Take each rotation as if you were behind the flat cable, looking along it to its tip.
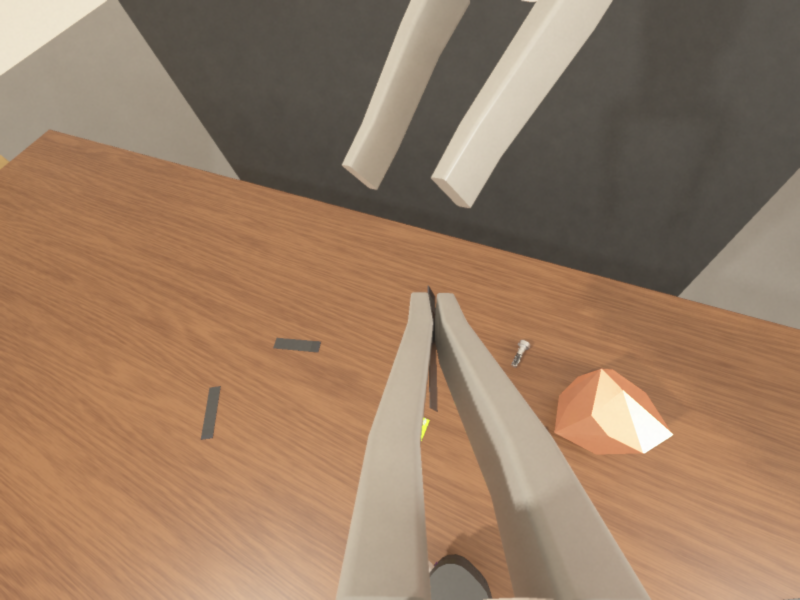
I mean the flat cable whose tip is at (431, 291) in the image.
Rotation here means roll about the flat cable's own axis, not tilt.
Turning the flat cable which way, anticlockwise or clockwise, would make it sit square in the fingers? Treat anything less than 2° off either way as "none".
clockwise
